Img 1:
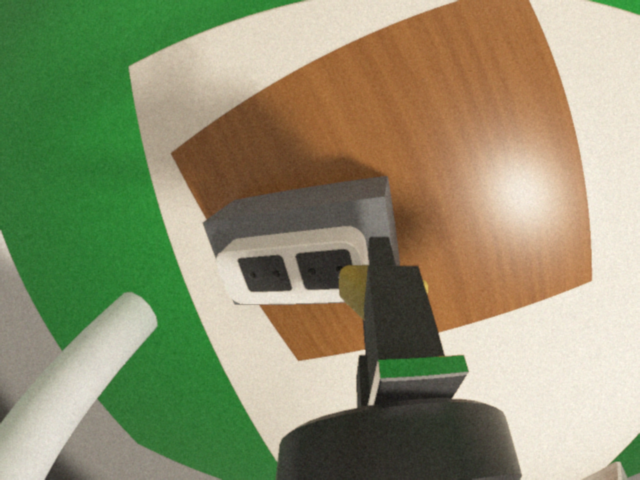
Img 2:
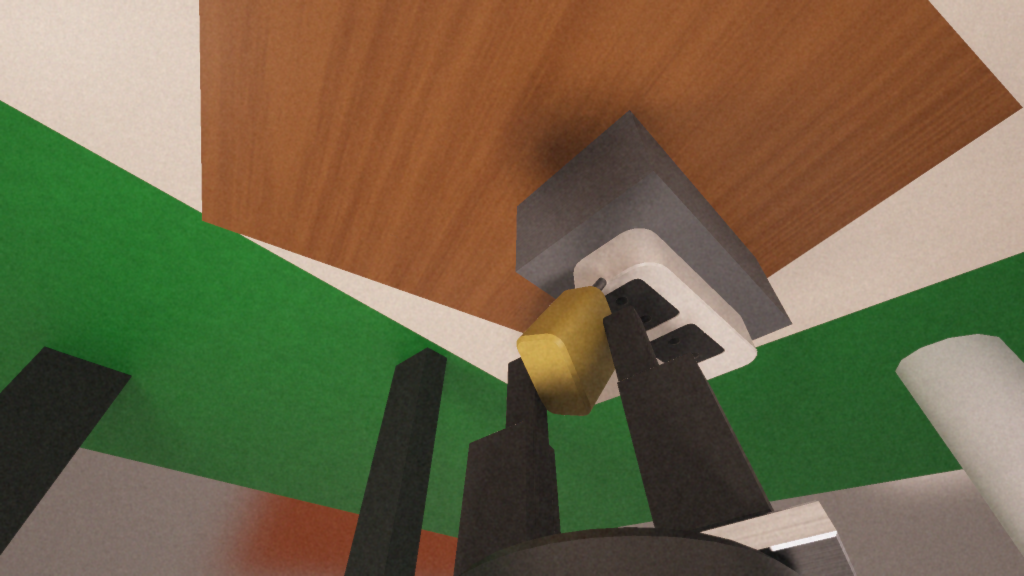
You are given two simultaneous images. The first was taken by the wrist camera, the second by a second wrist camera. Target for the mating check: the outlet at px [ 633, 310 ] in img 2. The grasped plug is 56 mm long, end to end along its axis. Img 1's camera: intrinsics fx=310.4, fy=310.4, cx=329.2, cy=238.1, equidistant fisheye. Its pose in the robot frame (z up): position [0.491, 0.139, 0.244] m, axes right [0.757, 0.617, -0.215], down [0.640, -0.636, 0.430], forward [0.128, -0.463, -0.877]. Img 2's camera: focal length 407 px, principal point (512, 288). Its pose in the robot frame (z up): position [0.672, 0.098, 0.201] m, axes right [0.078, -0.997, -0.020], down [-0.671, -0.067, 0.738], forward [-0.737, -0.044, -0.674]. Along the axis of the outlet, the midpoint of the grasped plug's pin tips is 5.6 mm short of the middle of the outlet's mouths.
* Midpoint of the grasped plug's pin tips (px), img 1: (354, 273)
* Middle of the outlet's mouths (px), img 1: (325, 270)
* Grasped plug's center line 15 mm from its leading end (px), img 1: (363, 279)
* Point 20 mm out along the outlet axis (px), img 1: (318, 288)
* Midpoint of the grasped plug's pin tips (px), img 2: (609, 300)
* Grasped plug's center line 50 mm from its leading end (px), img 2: (559, 367)
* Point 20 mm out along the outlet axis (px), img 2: (642, 346)
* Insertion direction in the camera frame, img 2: [0.02, -0.74, 0.67]
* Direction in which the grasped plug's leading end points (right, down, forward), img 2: [0.53, -0.44, 0.72]
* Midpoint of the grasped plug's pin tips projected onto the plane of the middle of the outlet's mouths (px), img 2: (607, 291)
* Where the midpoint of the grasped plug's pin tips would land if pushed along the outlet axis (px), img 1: (355, 268)
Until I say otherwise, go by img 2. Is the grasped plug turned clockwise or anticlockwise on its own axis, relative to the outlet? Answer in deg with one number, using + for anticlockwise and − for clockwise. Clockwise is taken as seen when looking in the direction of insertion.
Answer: -14.5
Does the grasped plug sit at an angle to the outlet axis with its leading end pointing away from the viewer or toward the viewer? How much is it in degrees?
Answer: Away, 25.0°
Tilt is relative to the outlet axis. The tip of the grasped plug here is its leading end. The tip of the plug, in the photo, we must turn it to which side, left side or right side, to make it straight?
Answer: left
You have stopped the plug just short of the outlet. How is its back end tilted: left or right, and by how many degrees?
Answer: Left, 24.1°
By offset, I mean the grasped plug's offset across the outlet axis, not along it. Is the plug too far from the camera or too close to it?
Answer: Too close to the camera, by 17.2 mm.
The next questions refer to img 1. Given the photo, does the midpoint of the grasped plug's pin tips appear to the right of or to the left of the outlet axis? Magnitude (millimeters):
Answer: Right, 17.2 mm
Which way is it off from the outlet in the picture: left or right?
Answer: Right
